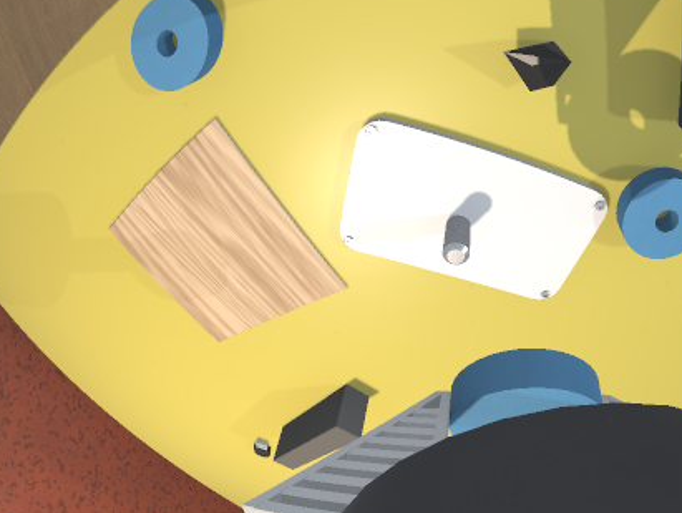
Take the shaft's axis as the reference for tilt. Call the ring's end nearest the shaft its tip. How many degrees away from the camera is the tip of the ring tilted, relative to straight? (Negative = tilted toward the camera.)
-3.0°
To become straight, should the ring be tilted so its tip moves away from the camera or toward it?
It should be tilted so its tip moves away from the camera.
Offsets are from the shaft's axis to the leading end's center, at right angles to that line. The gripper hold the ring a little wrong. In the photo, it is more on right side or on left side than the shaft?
Right side
